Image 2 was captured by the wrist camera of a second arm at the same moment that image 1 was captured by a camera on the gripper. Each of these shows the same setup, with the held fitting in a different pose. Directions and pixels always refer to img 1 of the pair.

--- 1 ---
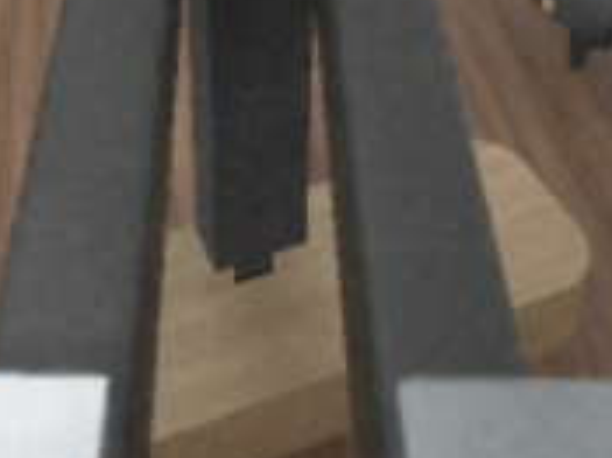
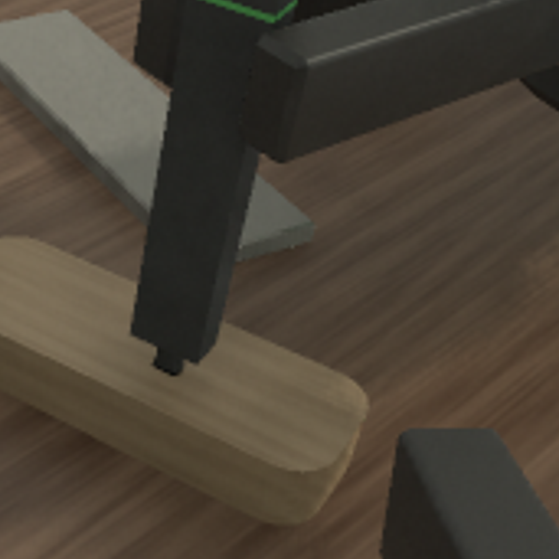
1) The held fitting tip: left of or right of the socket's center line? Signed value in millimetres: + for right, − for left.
-0.1
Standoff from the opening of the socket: 0.5 mm

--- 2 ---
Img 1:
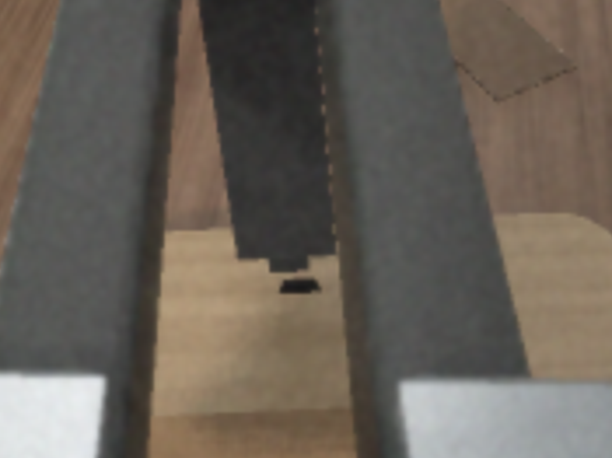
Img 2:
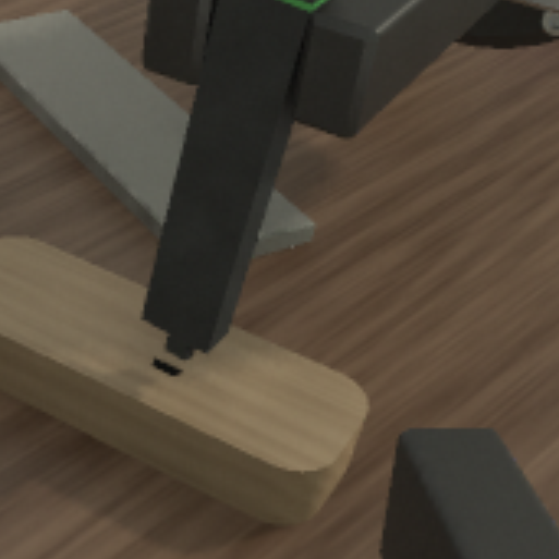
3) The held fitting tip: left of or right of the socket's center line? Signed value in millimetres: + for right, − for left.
-1.1
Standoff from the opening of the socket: 3.6 mm
